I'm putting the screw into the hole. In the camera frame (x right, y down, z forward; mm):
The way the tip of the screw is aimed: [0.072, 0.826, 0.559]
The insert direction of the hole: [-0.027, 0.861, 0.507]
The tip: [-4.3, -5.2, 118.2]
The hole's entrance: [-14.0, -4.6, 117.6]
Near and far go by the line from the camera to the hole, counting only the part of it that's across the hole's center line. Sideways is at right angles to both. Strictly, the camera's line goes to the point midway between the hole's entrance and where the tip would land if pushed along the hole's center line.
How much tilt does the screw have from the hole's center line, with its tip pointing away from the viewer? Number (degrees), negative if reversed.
+3
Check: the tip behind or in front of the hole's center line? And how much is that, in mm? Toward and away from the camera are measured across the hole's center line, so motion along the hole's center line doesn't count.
0 mm
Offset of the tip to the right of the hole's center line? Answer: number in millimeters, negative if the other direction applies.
+10
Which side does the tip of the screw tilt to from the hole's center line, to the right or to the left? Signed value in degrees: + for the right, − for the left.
+6
